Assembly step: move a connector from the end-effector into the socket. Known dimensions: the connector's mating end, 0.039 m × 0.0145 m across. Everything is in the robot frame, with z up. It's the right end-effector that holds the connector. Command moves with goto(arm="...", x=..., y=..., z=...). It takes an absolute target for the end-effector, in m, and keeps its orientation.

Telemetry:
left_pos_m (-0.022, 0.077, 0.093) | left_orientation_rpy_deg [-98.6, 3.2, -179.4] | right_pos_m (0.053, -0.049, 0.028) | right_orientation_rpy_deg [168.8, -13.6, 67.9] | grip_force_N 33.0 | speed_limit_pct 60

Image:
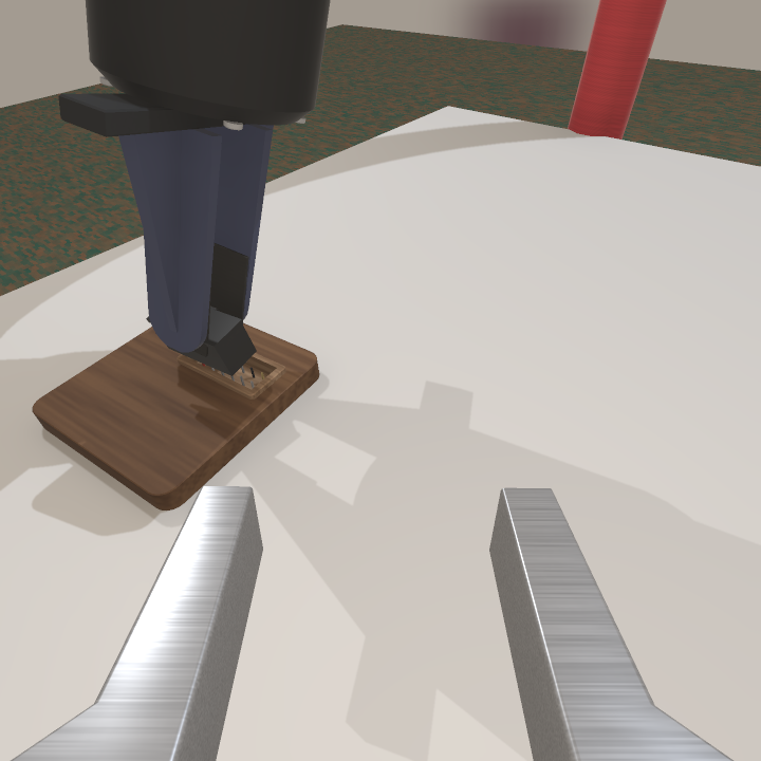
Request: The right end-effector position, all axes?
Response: (0.053, -0.049, 0.028)
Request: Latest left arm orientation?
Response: [-98.6, 3.2, -179.4]
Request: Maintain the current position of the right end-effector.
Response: goto(arm="right", x=0.053, y=-0.049, z=0.028)
